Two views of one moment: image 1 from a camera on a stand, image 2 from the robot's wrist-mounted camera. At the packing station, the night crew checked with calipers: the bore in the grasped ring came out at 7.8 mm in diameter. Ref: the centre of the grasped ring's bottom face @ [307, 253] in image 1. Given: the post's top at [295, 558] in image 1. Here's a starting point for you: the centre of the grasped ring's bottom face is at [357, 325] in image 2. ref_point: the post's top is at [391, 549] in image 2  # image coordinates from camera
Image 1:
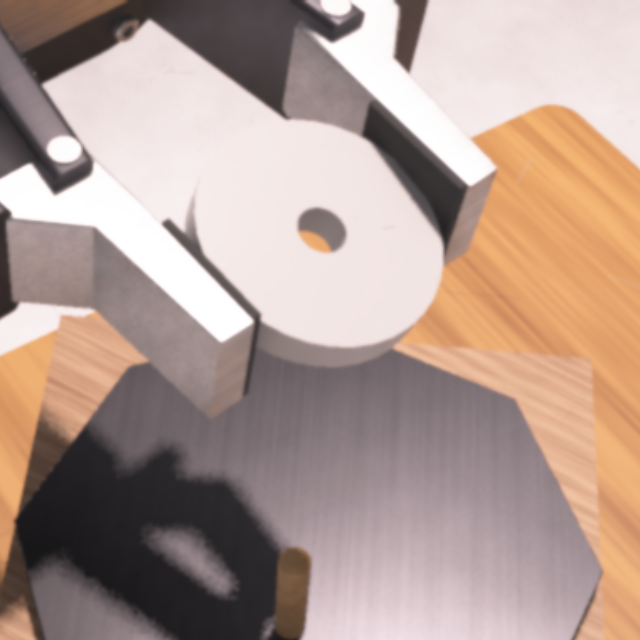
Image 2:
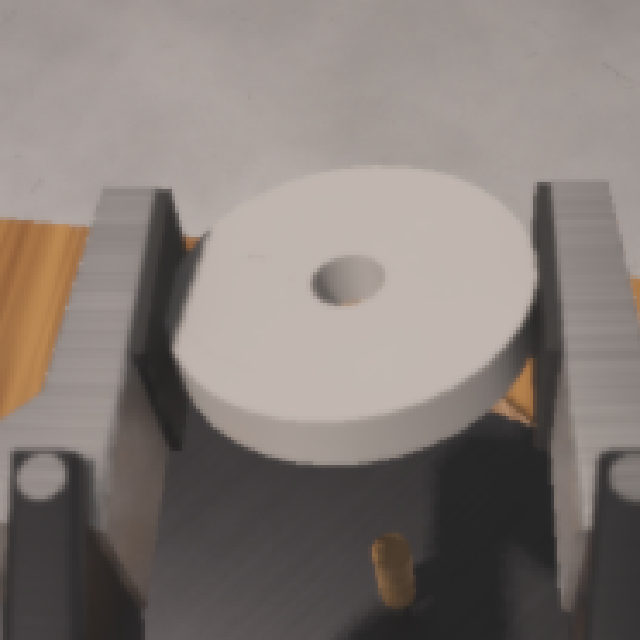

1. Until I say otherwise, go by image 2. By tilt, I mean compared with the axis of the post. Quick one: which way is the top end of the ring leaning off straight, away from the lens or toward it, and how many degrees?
Away from the lens, 19°
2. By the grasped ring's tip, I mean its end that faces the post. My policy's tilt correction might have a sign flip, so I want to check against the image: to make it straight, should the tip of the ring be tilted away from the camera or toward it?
The tip should be tilted away from the camera.
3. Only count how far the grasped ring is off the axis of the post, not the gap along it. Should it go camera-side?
No.
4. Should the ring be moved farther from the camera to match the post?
Yes
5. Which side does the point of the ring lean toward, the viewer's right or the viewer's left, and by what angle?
The viewer's right, 3°
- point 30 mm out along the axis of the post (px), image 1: [301, 471]
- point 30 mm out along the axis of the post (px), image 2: [381, 490]
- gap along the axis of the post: 86.0 mm
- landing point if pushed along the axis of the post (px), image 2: [394, 558]
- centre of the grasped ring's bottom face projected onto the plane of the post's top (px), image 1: [287, 554]
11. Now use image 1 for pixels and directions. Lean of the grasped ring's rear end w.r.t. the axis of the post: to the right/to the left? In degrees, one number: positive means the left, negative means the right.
-17
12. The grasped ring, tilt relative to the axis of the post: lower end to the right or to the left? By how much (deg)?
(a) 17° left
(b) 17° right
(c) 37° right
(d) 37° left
a
